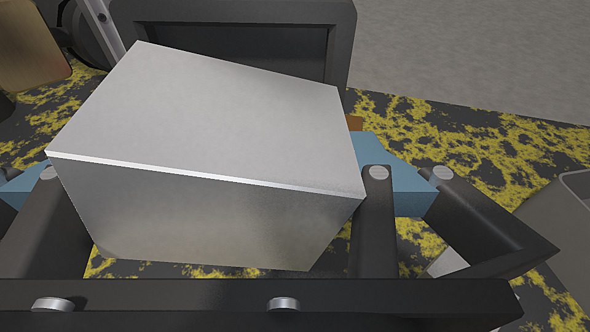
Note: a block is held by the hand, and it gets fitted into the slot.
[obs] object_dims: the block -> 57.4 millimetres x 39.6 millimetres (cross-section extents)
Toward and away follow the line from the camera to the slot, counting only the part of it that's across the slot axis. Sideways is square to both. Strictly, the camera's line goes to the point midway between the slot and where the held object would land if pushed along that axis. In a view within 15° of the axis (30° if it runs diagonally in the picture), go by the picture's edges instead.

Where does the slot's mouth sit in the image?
[243, 89]

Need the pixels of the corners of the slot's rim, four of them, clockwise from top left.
[140, 27], [329, 30], [319, 134], [180, 131]

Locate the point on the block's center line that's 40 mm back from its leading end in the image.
[220, 218]

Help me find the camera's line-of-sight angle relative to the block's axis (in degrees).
38°

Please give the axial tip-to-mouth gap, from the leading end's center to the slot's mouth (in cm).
1.5 cm

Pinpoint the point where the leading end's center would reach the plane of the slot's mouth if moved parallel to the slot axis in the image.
[243, 93]

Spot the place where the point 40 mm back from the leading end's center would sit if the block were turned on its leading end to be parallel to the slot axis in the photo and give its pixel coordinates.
[210, 216]

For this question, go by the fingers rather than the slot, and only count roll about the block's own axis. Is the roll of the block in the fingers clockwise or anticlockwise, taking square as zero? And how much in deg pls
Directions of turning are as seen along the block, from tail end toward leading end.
Clockwise, 15°

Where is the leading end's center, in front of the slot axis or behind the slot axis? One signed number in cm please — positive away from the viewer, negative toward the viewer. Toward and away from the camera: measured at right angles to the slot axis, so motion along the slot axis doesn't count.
0.2

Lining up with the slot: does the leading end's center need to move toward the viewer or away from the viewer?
Toward

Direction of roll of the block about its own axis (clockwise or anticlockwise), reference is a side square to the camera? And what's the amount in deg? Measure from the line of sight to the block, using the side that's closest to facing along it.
Anticlockwise, 1°

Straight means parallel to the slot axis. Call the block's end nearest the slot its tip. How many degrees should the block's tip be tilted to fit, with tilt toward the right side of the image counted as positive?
4°

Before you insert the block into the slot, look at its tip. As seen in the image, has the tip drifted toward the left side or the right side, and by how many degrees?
The left side, 4 degrees

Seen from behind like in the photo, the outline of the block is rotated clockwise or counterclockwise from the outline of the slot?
clockwise

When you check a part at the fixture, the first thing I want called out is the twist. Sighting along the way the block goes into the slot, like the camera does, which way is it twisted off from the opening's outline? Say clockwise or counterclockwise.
clockwise

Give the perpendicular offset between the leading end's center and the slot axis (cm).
0.2 cm
